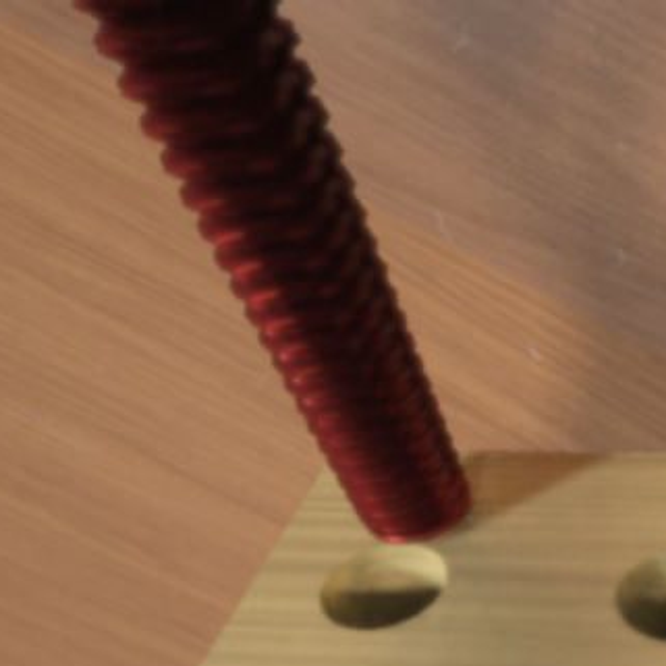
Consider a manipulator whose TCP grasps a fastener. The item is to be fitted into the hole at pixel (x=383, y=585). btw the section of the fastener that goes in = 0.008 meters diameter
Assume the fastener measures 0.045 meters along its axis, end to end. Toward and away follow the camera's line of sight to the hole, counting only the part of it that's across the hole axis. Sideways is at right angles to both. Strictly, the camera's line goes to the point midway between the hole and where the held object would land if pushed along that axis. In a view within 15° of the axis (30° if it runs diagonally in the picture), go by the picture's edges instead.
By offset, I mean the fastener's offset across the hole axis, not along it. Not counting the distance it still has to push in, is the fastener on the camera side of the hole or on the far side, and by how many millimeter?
On the far side, 5.8 mm.

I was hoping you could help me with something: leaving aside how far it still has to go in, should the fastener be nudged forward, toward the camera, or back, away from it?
forward

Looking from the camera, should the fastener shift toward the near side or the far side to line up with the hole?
Near side

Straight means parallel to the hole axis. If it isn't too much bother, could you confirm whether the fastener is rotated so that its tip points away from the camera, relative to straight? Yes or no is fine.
Yes

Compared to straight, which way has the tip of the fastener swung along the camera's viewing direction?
Away from the camera

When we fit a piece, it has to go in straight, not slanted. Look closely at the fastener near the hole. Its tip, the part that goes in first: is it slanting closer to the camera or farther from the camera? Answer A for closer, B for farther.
B

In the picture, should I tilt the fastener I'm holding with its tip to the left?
Yes

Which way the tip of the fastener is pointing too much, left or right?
It points too much to the right.

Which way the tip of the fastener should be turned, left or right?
It should be turned to the left.

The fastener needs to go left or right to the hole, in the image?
Left

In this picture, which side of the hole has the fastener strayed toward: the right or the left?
It has strayed toward the right.
